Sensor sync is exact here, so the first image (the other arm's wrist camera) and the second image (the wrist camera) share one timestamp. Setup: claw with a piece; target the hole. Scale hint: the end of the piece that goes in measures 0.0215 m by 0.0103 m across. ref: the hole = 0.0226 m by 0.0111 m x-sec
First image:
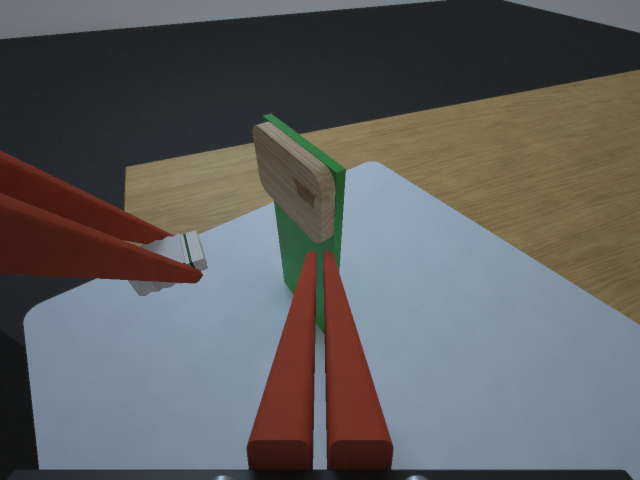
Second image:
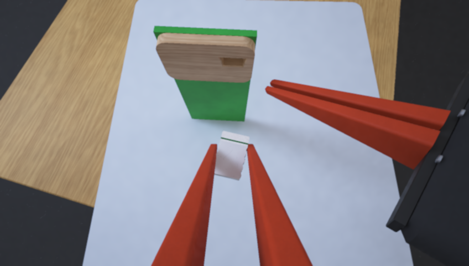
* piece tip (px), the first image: (202, 250)
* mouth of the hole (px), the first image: (303, 194)
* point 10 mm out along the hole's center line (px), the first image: (289, 200)
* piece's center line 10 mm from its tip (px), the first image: (182, 257)
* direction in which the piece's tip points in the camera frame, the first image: [0.91, -0.32, 0.26]
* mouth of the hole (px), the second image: (232, 62)
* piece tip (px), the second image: (236, 135)
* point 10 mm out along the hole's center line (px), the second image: (232, 72)
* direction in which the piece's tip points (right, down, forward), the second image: [0.23, -0.94, 0.26]
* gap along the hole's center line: 65.5 mm
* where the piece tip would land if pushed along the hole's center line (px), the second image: (239, 65)
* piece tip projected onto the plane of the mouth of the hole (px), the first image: (309, 204)

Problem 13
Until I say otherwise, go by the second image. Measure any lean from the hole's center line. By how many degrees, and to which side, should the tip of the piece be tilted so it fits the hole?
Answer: 10° to the left

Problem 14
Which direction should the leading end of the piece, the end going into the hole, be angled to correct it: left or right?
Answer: left

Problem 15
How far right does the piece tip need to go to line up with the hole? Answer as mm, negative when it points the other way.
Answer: -6.1

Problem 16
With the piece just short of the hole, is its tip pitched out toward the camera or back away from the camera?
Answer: Out toward the camera

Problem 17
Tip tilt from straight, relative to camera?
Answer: 2° toward the camera.

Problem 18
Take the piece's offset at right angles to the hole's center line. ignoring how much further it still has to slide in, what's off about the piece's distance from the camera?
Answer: it's too far

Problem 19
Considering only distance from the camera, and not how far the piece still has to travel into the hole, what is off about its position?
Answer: It is too far from the camera

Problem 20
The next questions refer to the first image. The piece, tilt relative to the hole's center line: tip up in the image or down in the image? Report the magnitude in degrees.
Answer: 5° down

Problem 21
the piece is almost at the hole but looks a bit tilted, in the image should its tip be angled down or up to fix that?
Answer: its tip should be angled up.

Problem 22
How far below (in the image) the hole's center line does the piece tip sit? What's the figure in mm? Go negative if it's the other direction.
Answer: 6.7
